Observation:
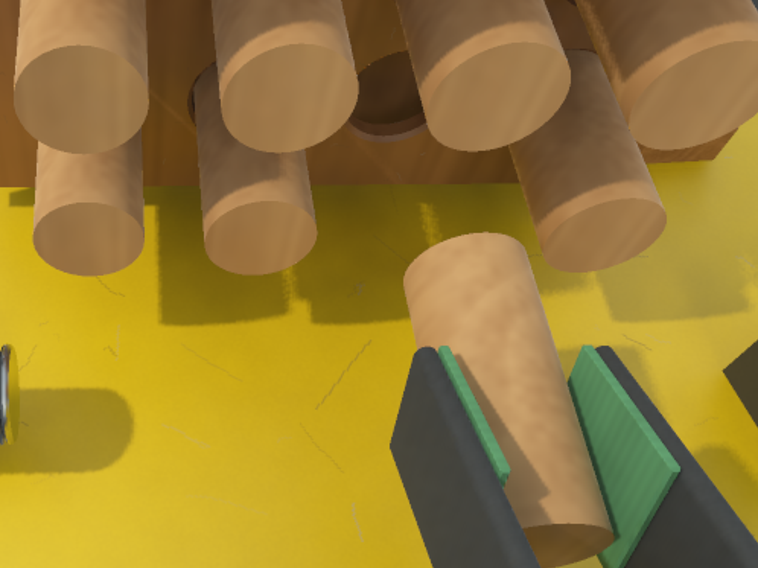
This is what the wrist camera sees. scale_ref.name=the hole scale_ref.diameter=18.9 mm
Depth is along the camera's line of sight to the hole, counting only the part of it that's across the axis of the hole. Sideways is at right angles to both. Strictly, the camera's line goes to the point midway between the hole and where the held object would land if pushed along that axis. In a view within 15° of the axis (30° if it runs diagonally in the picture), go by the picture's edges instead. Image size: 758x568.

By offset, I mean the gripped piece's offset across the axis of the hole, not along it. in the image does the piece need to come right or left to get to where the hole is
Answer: left
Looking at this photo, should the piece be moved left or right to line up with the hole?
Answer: It should be moved left.
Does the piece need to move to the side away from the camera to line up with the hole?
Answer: Yes
